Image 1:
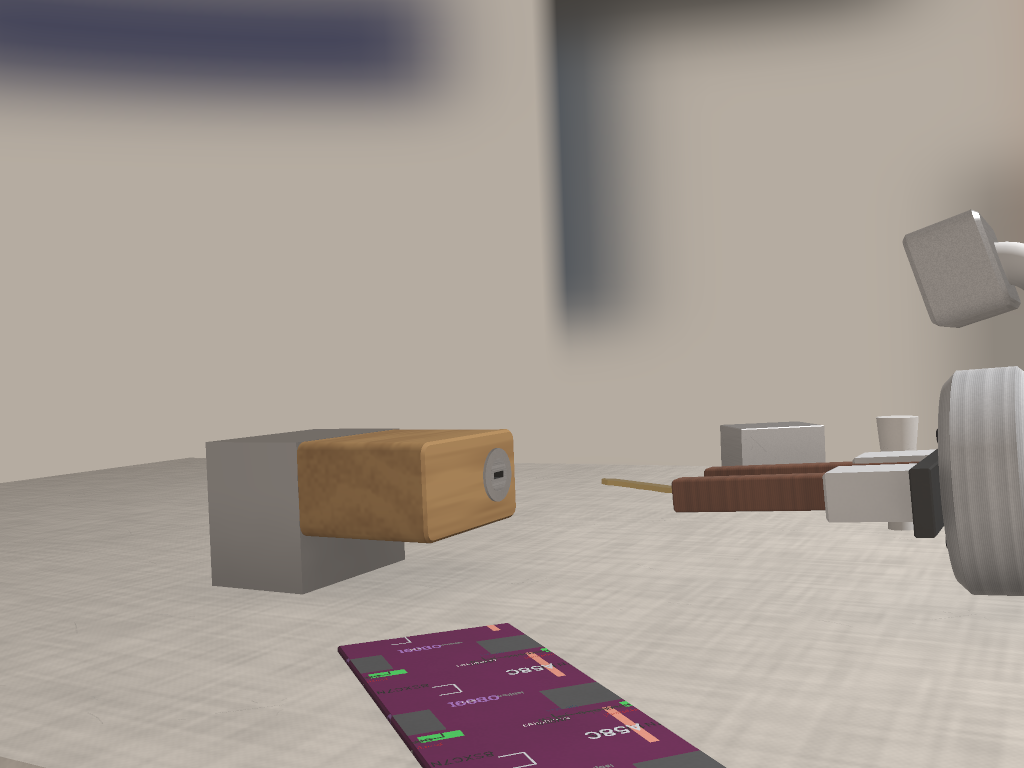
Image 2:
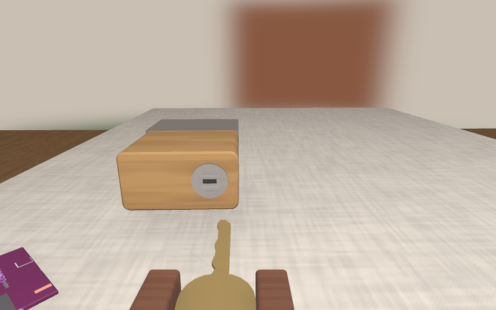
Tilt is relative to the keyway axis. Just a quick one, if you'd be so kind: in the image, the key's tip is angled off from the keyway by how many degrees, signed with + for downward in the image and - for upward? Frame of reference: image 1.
-5°
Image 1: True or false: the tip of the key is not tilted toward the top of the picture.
False
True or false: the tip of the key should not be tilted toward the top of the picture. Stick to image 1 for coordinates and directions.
True
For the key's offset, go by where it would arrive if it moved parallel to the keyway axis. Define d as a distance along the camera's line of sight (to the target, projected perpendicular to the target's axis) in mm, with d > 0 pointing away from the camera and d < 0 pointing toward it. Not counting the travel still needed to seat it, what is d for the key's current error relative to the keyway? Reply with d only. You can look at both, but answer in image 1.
10
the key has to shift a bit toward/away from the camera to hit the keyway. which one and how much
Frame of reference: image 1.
toward, 10 mm
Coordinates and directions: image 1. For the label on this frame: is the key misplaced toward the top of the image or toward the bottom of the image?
Bottom
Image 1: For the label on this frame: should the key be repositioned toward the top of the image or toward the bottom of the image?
Top
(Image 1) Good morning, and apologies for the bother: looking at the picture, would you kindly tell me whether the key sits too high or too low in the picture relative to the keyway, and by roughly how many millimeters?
Too low, by 2 mm
